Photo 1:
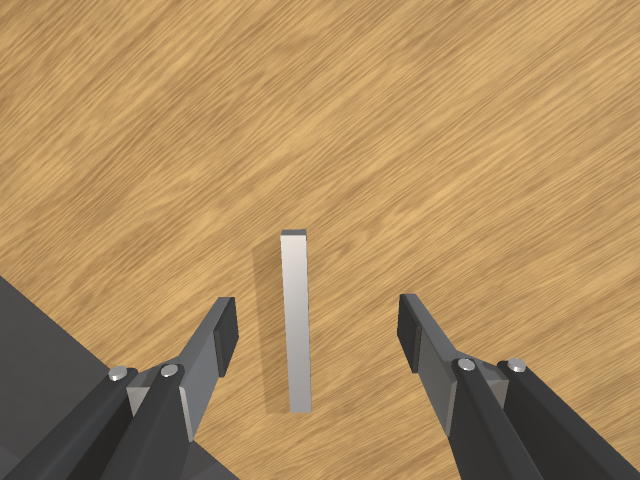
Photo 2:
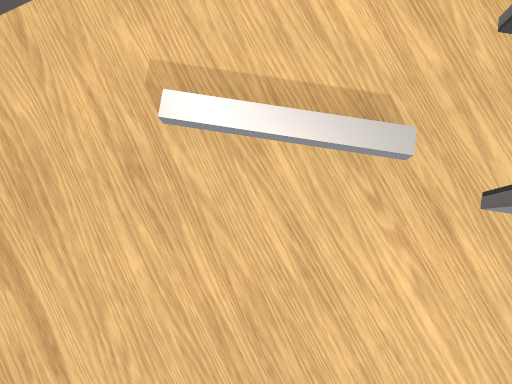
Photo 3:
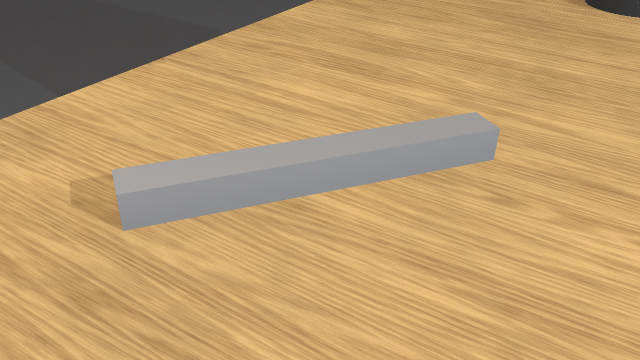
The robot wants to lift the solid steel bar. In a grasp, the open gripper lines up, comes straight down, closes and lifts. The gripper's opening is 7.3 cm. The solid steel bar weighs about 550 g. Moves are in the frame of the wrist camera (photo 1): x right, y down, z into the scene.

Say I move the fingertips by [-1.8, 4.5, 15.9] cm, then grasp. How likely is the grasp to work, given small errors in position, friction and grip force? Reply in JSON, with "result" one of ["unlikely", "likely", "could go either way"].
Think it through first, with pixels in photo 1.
Open fingertips: [260, 325] and [338, 324]
Their height above the table: 0.9 cm
Way in: clear.
The fingers overlap it by 0.9 cm from their tips.
Width at the pads: 2.1 cm
Once gripped, the pads press on it head-on.
Weight: about 550 g
Center of mass: [297, 327], 0.2 cm horizontally from the middle of where it's gripped
The pads can hold that.
Answer: {"result": "likely"}
